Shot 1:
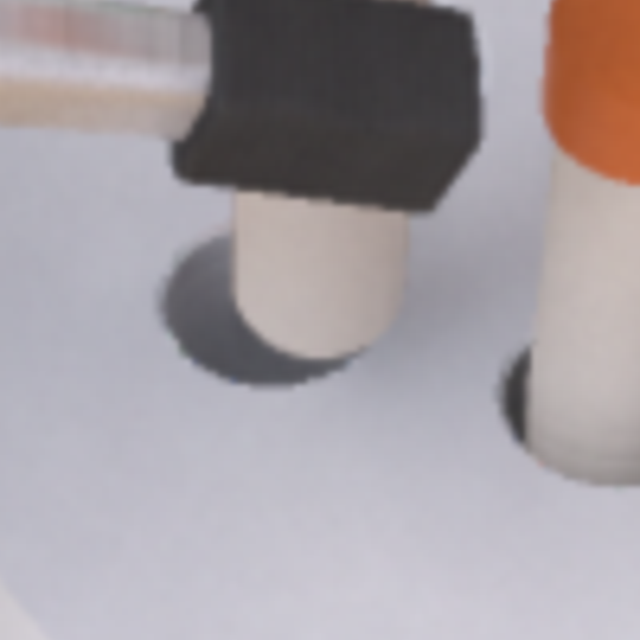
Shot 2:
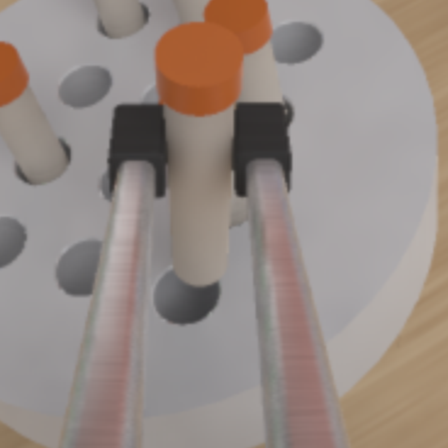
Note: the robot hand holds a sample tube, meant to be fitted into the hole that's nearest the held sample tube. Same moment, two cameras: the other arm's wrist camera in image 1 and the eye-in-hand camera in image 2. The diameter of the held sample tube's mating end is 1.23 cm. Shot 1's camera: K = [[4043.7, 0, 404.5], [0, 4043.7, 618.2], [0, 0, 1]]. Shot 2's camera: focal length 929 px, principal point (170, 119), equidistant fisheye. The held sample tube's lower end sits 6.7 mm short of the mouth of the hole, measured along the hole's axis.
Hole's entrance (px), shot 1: (270, 300)
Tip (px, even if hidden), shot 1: (318, 289)
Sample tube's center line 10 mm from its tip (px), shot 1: (322, 219)
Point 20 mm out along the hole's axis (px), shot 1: (274, 113)
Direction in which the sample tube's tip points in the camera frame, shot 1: [-0.05, 0.42, 0.91]
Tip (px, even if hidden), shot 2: (200, 264)
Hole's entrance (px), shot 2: (185, 292)
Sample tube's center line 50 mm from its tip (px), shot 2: (199, 123)
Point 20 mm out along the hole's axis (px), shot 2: (165, 248)
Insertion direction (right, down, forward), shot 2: [0.23, 0.62, 0.75]
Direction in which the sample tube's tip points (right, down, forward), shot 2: [0.03, 0.63, 0.78]
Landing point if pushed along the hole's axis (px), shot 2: (206, 278)
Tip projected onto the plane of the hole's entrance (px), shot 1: (316, 348)

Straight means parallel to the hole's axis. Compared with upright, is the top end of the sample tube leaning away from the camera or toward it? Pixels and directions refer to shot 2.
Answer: toward

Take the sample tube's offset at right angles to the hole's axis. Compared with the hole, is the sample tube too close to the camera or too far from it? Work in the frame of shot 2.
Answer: Too far

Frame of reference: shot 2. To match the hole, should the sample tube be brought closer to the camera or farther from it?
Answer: Closer

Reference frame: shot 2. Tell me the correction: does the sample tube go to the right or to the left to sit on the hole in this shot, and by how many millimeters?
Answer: To the left, 5.6 millimeters

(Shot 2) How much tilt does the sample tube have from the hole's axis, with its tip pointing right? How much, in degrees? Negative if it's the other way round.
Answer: -11

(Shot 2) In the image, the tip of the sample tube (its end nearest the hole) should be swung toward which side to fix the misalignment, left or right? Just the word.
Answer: right

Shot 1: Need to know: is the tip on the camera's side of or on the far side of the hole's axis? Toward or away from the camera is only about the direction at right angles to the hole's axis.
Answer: Camera's side

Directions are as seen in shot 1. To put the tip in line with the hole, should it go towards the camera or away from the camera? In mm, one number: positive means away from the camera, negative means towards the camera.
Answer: 4.5
